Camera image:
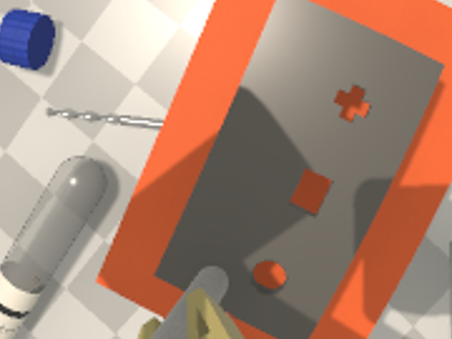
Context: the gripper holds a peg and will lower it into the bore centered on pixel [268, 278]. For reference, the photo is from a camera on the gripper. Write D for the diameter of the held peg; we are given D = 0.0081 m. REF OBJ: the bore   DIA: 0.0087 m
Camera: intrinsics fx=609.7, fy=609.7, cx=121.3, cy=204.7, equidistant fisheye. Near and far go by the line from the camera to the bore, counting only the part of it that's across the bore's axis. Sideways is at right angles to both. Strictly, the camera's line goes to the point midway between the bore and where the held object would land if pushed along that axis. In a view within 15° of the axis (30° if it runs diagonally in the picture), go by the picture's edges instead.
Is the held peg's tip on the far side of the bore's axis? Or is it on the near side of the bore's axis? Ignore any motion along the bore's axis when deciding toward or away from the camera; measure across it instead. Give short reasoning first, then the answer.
Tip at (213, 280), bore at (268, 278)
Gap along the axis ≈ 1.3 mm
Pushed straight in, it lands at (214, 279)
Its miss has a component of 24.8 px to the far side
Scale that way ≈ 3.83 px/mm
Offset = 24.8 / 3.83 = 6.5 mm
Answer: Far side
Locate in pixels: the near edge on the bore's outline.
(275, 262)
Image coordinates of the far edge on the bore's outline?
(260, 292)
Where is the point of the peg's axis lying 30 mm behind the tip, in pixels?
(187, 320)
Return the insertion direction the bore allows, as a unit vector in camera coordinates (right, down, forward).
[0.32, -0.15, 0.94]
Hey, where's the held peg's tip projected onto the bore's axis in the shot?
(267, 279)
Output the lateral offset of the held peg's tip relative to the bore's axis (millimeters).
13.8 mm
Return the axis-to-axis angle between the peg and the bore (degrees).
0 degrees
